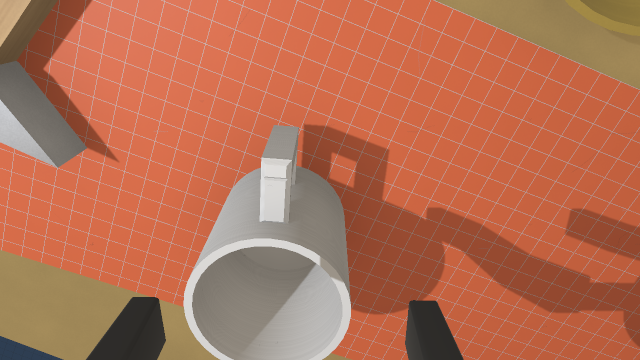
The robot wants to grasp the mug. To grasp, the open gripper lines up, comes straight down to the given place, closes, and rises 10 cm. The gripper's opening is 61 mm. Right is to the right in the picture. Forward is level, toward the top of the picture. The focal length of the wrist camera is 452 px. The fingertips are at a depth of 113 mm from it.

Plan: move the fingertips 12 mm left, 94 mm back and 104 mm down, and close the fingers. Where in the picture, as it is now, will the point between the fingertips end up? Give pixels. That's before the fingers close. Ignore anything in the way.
(285, 329)

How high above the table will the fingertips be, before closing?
35 mm

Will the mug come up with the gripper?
No

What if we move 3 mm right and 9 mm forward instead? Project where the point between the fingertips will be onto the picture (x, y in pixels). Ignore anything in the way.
(295, 292)

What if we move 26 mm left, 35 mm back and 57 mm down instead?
(233, 294)
